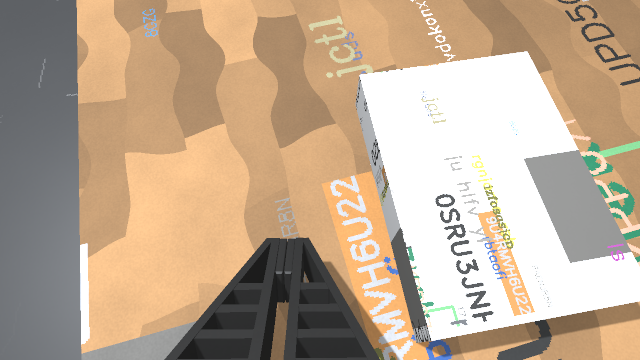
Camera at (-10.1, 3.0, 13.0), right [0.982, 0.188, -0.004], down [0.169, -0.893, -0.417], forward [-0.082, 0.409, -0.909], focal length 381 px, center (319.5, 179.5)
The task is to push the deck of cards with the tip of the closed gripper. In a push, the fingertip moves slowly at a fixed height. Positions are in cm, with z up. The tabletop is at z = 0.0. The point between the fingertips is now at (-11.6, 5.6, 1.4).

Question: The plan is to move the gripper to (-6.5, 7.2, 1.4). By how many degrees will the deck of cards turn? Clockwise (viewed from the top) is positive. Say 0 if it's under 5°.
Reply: -20

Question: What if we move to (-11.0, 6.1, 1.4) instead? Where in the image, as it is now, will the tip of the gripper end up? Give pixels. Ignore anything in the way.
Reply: (310, 241)

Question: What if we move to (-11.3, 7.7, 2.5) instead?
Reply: (311, 177)
